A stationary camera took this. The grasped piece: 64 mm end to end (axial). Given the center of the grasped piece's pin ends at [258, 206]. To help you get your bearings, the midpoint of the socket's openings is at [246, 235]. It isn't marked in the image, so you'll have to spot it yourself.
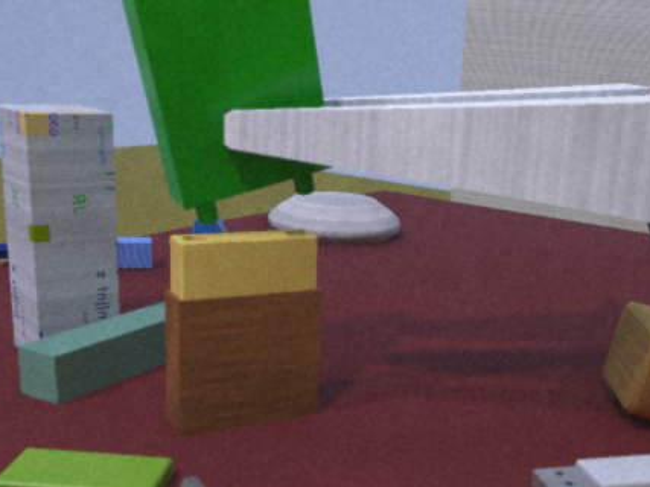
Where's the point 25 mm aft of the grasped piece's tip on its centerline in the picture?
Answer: [240, 114]
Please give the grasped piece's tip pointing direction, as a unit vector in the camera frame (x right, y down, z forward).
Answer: [0.09, 0.85, 0.52]
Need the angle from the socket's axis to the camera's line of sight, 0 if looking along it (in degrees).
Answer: 78
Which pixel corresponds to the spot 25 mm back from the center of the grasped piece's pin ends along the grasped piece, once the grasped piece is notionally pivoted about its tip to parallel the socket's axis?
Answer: [260, 110]
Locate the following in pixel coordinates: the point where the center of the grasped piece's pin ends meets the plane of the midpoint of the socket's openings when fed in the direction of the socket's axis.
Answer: [258, 228]
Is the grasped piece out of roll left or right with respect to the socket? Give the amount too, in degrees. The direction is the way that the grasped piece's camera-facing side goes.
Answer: 1 deg left
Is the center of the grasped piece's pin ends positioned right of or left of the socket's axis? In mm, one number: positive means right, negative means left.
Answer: 3.1
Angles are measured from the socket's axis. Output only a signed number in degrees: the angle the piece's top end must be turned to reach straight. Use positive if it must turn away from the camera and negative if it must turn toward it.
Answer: 11
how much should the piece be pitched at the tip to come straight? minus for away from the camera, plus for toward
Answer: +11°
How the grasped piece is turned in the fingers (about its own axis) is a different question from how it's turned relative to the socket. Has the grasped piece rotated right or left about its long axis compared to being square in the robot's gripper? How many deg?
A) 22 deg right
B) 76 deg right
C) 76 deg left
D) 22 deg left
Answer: A
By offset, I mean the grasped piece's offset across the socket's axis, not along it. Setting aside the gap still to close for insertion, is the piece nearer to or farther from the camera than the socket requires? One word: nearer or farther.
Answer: farther
